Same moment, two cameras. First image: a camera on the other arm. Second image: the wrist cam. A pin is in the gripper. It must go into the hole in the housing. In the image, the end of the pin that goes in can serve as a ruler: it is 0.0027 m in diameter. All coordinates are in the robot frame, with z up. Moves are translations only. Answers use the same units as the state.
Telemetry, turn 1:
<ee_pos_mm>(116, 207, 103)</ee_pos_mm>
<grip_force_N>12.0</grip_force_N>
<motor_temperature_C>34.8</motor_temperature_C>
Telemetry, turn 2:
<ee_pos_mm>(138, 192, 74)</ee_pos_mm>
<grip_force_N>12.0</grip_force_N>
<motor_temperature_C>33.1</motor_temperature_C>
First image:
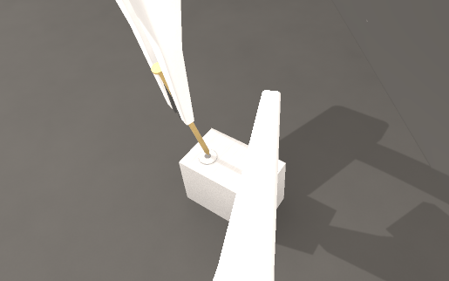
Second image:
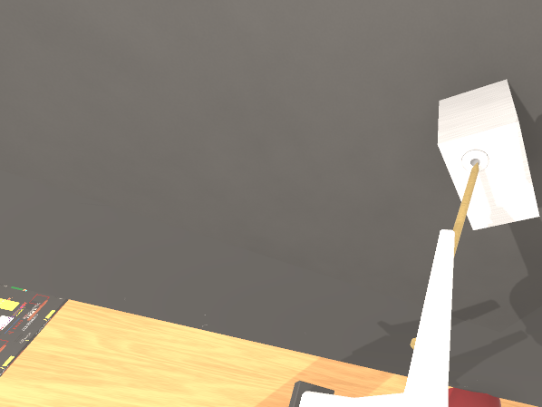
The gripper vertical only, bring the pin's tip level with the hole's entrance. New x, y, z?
(138, 192, 74)

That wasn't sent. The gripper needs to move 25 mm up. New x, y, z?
(138, 192, 99)
